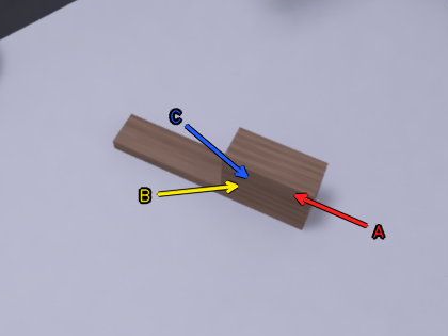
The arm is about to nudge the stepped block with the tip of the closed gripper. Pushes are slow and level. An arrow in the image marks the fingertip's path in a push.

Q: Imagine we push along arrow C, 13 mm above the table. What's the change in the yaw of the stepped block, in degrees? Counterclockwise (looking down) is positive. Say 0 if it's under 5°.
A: 0
